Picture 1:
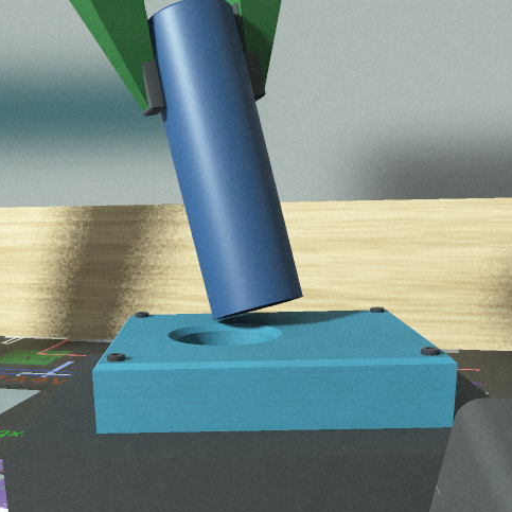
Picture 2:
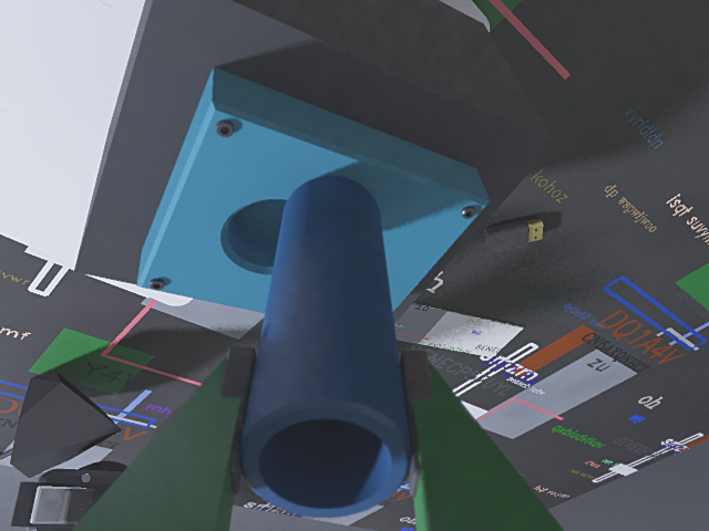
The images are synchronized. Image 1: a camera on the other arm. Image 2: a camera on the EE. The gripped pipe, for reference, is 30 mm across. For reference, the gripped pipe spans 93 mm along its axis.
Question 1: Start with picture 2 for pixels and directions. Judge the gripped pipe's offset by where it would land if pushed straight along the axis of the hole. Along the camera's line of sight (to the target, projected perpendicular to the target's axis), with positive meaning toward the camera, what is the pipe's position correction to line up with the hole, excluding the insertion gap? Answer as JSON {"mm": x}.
{"mm": -9.9}
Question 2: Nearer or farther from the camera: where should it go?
farther
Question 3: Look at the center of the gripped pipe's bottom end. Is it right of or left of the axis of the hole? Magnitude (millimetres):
18.1 mm right
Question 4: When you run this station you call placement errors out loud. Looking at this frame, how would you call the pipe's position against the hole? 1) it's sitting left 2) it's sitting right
2
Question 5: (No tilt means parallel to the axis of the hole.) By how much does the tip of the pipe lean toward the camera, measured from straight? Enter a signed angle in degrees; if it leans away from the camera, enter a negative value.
-17°
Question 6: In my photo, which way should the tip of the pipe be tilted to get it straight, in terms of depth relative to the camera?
Toward the camera
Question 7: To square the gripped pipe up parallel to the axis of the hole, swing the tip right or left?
left
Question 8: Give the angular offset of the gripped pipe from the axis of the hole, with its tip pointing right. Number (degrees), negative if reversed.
6
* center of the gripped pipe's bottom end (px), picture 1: (258, 308)
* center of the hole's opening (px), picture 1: (225, 333)
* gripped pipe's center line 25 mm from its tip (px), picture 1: (239, 232)
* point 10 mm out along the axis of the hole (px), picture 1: (224, 300)
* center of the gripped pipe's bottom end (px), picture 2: (331, 221)
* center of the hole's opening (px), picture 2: (275, 239)
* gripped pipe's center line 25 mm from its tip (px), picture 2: (330, 263)
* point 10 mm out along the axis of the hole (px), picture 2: (277, 261)
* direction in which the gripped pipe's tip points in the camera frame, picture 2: [-0.02, -0.52, 0.85]
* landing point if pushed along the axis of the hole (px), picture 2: (330, 210)
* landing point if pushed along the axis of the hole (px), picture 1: (258, 322)
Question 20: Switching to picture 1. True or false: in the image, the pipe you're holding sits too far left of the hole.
False
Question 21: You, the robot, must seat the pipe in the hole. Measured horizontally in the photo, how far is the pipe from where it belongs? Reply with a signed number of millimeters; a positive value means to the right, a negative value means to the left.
+10.5 mm
